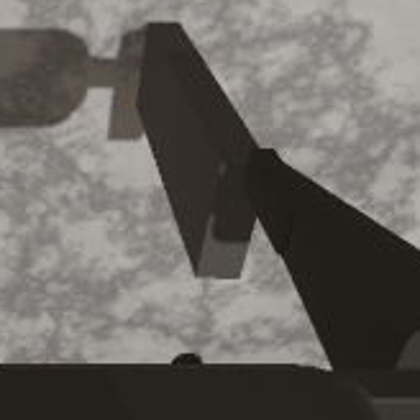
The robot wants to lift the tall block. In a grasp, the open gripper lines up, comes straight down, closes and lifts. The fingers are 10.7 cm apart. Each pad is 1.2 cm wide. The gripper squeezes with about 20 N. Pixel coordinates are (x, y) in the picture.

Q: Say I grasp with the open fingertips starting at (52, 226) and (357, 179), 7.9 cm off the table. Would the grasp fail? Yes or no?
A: No
